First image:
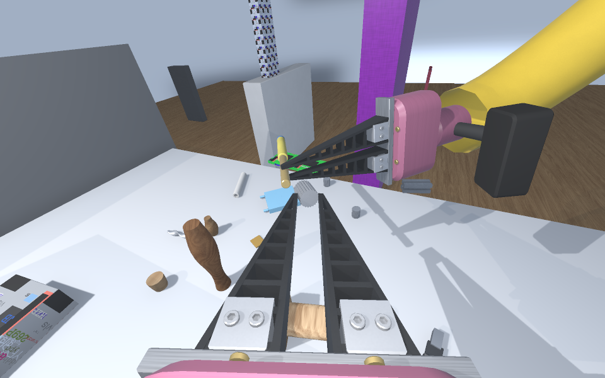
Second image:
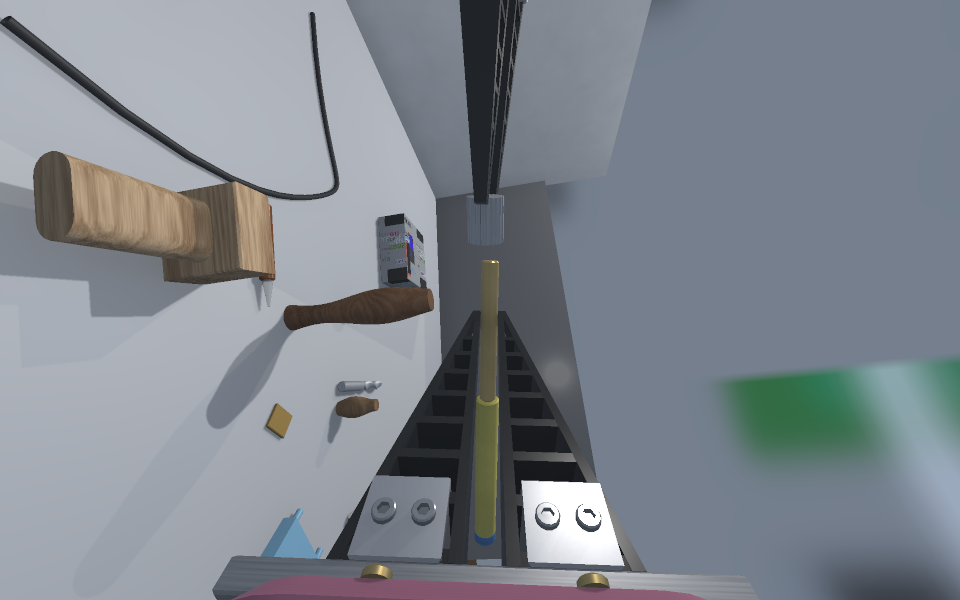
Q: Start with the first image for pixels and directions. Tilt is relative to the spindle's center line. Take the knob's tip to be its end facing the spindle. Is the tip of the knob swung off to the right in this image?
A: No.
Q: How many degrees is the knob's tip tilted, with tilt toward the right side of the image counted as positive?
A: -9.7°
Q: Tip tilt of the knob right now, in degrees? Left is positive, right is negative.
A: +9.7°
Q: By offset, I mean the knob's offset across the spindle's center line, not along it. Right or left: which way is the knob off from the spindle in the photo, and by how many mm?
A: Right, 12.9 mm
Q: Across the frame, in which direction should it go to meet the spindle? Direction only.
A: left
